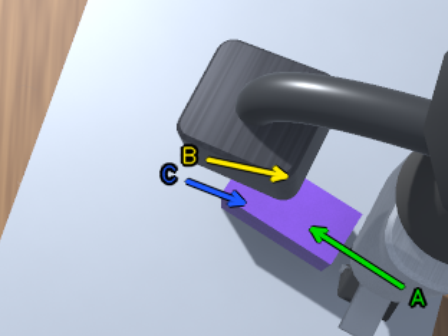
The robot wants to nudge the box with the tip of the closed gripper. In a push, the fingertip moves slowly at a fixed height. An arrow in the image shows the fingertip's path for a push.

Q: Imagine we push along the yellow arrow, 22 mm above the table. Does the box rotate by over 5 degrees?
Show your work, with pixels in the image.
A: The push goes from (208, 159) to (285, 176).
In the image, it goes mostly right.
The center of mass is at (288, 210).
The push's line passes above the center of mass.
Pushing right, above the center of mass, turns it clockwise.
Answer: Yes.
